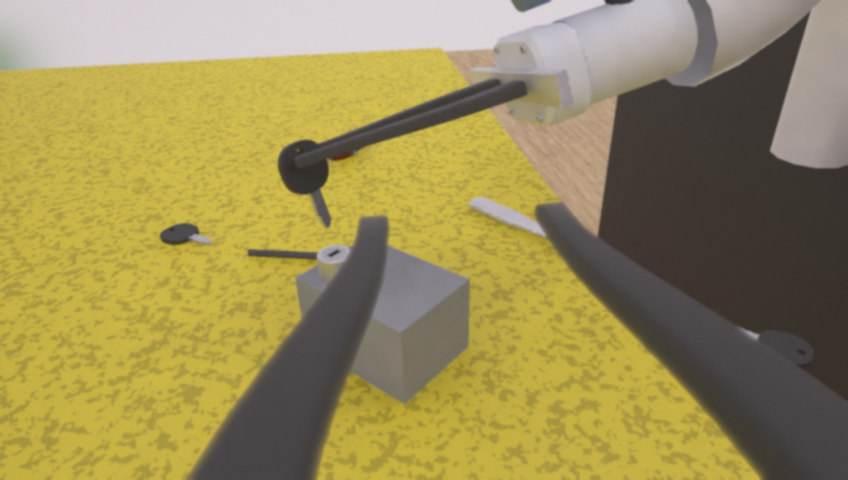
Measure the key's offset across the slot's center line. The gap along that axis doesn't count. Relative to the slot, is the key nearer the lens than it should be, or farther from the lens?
Farther
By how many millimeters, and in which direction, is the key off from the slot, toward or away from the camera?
4 mm away from the camera
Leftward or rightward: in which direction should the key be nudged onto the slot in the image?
Rightward
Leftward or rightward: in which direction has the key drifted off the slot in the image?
Leftward
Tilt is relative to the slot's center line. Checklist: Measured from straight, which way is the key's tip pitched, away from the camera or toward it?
The tip is pitched 11° toward the camera.
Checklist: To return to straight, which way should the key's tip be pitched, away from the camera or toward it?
The tip should be pitched 11° away from the camera.
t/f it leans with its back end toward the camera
false
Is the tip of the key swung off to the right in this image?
Yes.
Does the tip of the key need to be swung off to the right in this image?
No.
